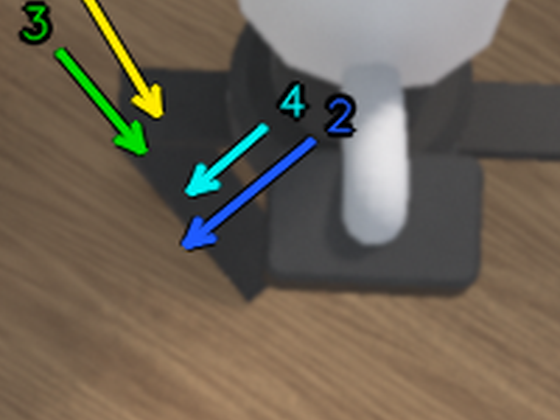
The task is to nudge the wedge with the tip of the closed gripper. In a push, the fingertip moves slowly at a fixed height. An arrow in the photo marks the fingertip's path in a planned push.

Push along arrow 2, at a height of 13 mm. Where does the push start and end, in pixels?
From (311, 141) to (187, 243)

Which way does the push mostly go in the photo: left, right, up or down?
left

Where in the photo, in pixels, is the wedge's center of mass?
(189, 175)

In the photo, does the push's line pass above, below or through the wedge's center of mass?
Below it

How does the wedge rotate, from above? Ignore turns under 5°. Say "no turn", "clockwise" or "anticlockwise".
clockwise
